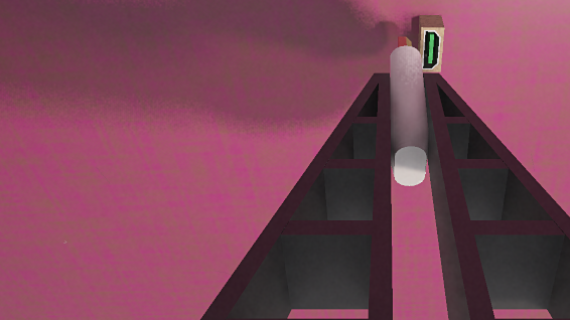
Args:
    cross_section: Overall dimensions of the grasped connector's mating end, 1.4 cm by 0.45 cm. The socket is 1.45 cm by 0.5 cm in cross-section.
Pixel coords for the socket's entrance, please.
[431, 50]
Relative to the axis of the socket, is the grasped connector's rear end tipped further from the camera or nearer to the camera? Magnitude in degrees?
Further, 8°
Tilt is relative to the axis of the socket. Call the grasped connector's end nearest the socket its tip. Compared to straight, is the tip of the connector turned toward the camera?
Yes
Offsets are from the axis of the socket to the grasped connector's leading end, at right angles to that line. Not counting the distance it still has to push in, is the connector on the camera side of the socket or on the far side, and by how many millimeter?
On the camera side, 2.1 mm.
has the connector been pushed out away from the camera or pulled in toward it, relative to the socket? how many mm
pulled in toward the camera, 2.1 mm
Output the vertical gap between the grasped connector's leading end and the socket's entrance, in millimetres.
4.1 mm
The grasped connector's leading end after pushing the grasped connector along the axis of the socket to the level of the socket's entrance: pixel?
[404, 48]
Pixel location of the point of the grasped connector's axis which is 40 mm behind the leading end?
[408, 138]
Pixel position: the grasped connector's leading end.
[404, 53]
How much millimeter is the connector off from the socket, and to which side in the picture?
9.4 mm to the left
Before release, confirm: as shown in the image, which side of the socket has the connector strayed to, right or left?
Left
